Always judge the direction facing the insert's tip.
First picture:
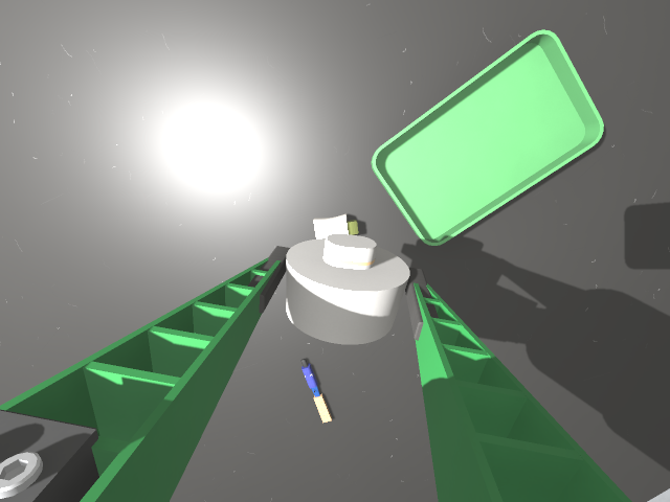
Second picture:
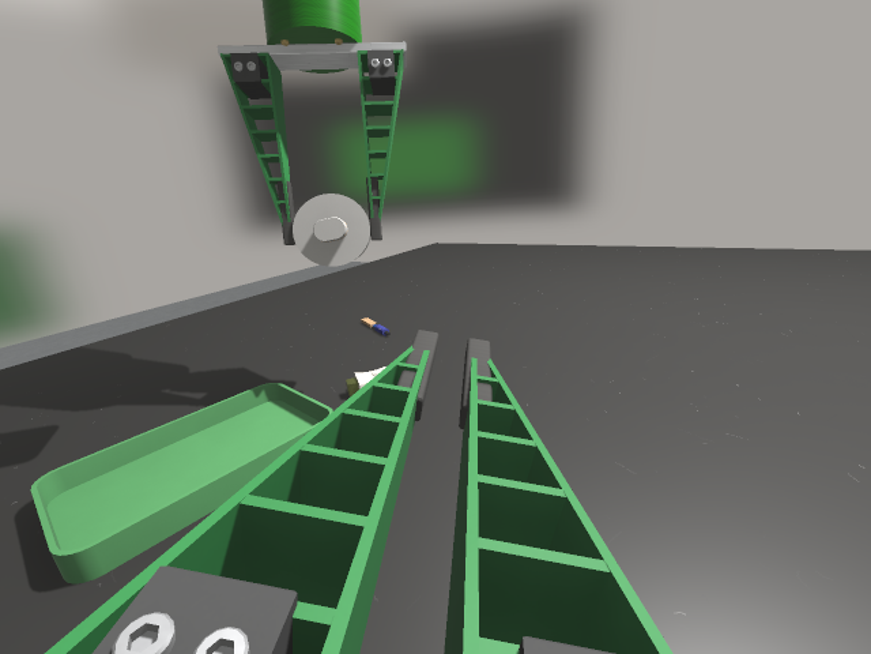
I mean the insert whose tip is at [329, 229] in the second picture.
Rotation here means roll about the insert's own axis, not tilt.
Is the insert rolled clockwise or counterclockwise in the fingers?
Counterclockwise
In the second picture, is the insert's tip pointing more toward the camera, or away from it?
Toward
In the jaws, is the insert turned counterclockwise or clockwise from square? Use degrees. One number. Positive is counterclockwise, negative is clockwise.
8
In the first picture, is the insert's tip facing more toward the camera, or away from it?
Toward
